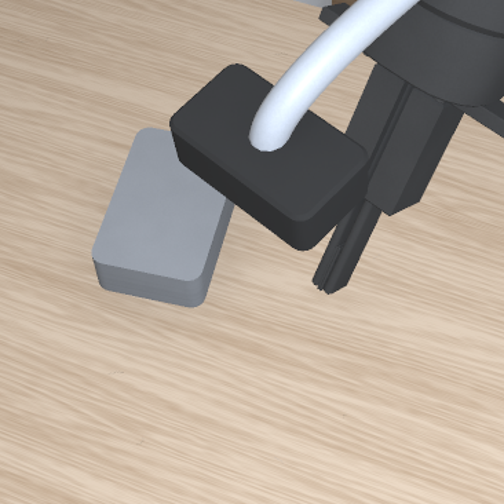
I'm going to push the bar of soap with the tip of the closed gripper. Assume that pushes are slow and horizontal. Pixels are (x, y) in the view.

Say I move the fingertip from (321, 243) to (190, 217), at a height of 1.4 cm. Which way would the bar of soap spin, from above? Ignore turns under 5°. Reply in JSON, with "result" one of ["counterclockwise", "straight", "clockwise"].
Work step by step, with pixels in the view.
In the view, it goes mostly left.
The center of mass is at (169, 215).
The push's line passes through the center of mass.
Pushing left, through the center of mass, slides it with almost no turn.
Answer: {"result": "straight"}
